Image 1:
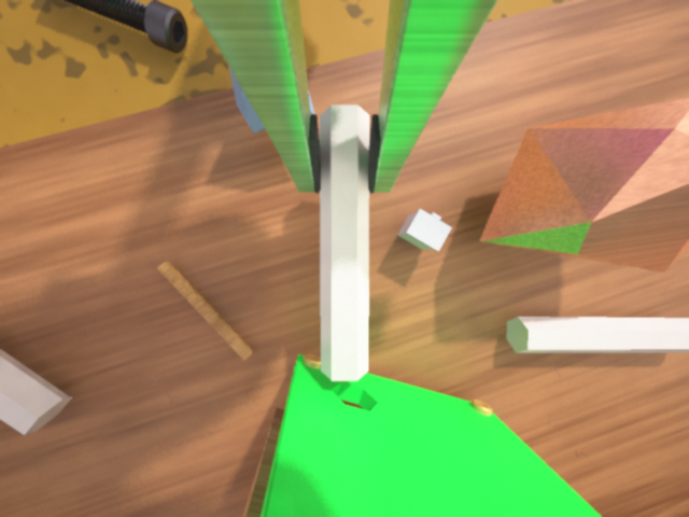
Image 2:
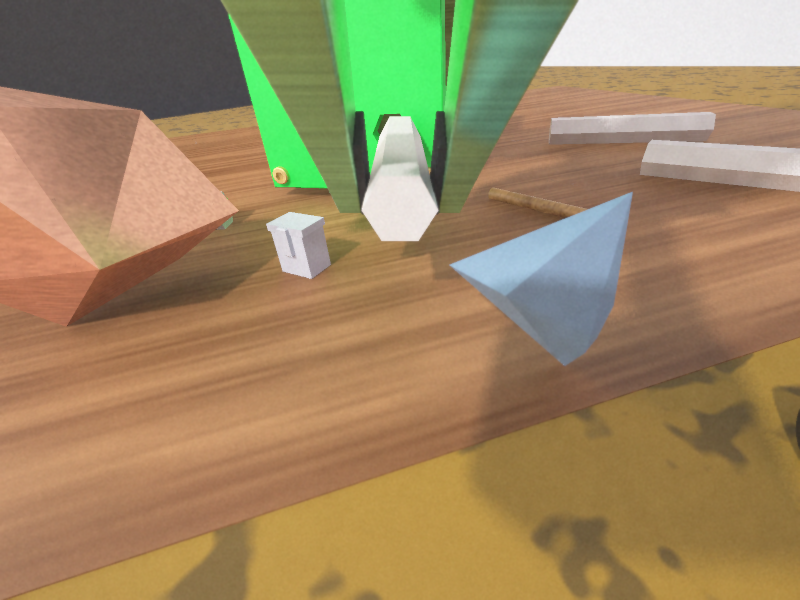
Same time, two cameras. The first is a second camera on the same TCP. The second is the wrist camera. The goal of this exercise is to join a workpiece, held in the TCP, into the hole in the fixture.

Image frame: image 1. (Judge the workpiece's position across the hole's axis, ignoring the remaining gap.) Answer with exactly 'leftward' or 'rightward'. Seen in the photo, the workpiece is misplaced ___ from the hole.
leftward
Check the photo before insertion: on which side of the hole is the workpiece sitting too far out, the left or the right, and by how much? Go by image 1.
The left, 5.0 mm
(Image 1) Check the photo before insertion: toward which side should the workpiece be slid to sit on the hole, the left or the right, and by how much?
The right, 5.0 mm
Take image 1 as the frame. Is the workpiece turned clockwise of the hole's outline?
Yes.
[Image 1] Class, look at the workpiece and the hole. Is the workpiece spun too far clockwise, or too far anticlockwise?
clockwise
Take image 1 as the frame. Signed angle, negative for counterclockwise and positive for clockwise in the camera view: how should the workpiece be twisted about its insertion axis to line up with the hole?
-4°
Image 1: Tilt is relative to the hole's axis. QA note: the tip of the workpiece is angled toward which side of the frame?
Right
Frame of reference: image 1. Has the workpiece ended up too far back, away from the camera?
No
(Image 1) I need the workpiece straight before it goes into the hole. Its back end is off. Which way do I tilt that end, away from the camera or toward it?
Away from the camera.
